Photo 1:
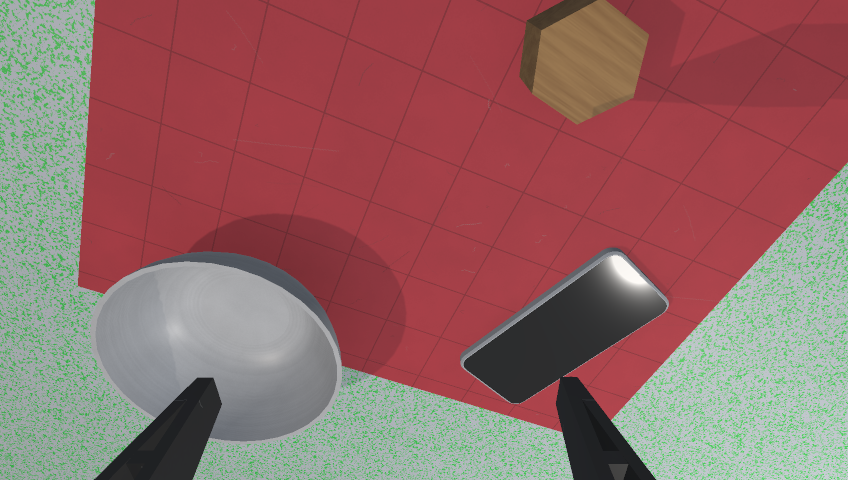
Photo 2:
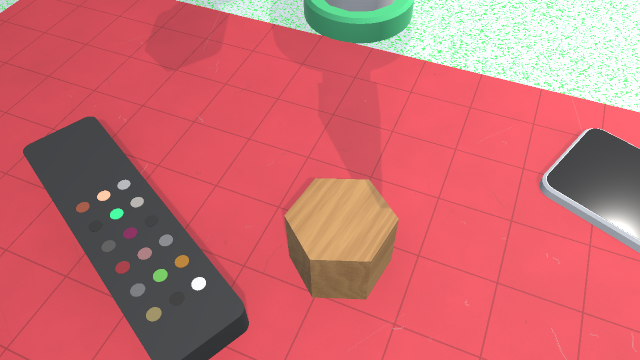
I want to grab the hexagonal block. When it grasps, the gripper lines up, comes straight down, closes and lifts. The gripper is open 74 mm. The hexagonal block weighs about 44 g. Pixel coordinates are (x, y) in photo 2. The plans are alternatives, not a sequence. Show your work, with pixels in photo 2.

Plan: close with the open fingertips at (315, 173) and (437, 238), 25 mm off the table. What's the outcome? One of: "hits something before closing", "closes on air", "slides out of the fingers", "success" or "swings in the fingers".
Way in: clear.
The fingers overlap it by 13 mm from their tips.
They meet a corner or a slope.
That's too steep for friction to hold.
Answer: slides out of the fingers

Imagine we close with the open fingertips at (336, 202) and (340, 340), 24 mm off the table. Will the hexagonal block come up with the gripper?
Way in: a finger hits the hexagonal block at (344, 180).
Answer: No

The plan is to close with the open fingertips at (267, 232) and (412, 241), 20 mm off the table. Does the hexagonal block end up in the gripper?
Way in: clear.
The fingers overlap it by 18 mm from their tips.
Width at the pads: 54 mm
Once gripped, the pads press on it head-on.
Weight: about 44 g
Center of mass: (340, 238), 0 mm horizontally from the middle of where it's gripped
The pads can hold that.
Answer: Yes

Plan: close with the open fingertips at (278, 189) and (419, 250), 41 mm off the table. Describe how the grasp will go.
Way in: clear.
Between the pads: nothing. They close 3 mm short of it.
Answer: The fingers miss it, and close on air.

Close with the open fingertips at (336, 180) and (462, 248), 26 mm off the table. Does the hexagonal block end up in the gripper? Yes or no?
Way in: clear.
The fingers overlap it by 12 mm from their tips.
They only catch its edge, so the first finger pushes it aside.
Answer: No
